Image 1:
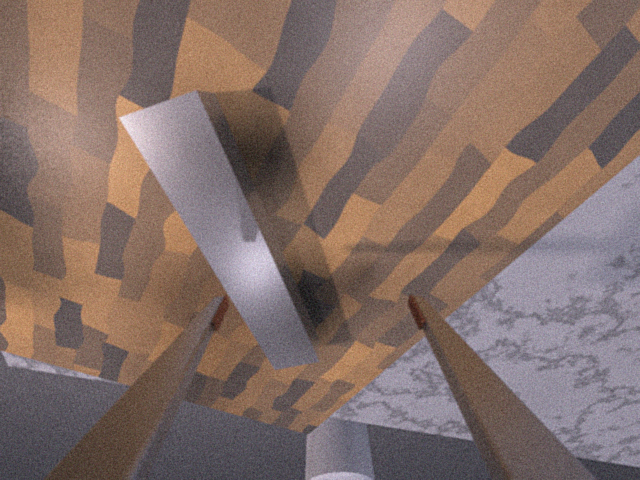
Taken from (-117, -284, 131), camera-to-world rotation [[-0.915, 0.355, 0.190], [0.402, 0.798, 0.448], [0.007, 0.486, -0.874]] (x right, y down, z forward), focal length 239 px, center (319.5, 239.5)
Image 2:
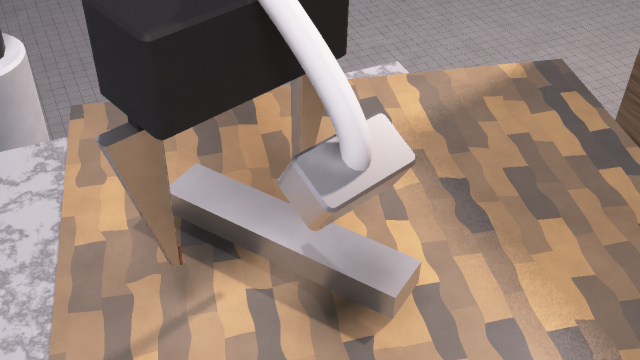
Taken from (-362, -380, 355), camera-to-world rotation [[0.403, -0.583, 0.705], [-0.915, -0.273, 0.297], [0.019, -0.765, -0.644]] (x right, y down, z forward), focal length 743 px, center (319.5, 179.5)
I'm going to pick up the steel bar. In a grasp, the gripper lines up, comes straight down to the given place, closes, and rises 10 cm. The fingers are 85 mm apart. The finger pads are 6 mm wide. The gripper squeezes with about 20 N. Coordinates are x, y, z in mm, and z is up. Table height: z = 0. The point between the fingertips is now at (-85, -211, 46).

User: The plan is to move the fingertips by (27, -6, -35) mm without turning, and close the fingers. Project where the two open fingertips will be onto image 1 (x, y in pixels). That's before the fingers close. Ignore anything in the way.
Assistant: (204, 266) and (343, 266)

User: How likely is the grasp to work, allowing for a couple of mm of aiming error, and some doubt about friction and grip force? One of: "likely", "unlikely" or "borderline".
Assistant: likely
